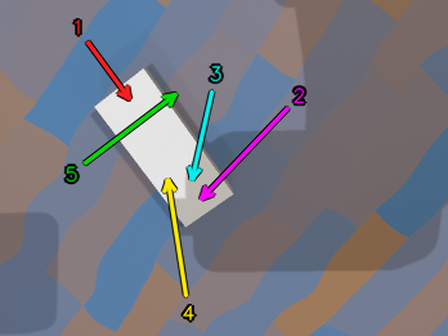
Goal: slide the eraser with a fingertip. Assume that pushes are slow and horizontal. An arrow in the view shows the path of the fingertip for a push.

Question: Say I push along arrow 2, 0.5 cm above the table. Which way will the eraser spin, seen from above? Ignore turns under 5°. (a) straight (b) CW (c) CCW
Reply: b
